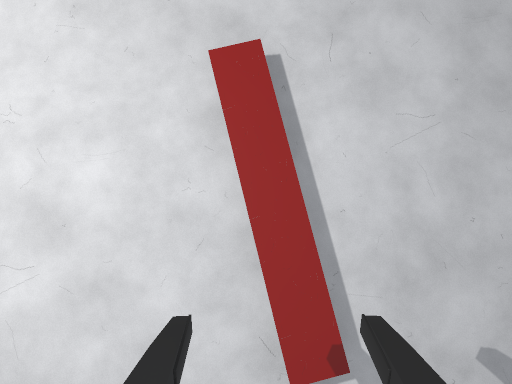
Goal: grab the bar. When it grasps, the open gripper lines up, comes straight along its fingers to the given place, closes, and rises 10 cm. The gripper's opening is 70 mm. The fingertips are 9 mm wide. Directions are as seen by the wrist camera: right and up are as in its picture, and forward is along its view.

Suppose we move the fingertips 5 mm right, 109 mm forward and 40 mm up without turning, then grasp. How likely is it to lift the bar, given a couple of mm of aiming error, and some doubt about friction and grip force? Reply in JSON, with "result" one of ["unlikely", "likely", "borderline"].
{"result": "borderline"}

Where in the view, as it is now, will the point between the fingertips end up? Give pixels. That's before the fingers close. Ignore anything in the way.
(274, 210)

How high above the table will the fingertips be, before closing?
27 mm

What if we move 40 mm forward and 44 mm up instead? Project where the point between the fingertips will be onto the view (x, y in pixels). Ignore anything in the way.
(271, 210)
